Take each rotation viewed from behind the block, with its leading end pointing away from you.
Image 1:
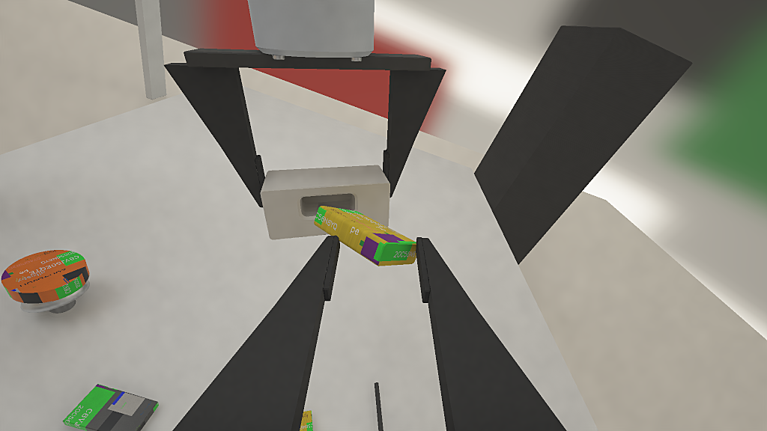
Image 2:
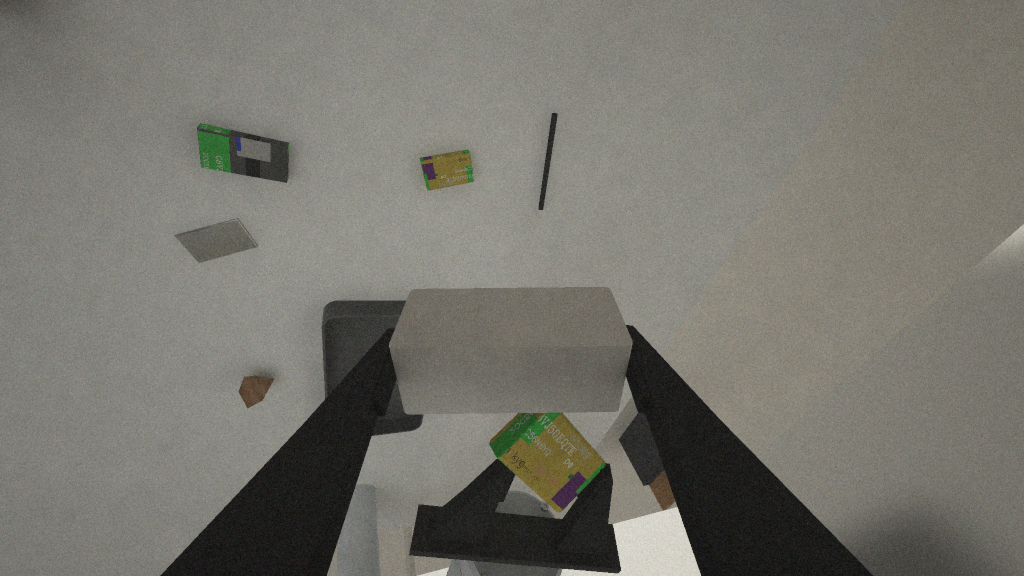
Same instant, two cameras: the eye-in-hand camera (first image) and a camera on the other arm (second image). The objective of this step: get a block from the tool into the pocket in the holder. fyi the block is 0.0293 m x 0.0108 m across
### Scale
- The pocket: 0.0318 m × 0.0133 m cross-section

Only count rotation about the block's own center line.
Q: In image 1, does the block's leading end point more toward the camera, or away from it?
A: away
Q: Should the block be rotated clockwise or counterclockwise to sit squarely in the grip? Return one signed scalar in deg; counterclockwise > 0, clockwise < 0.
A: 26.9
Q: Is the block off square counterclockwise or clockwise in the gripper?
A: clockwise
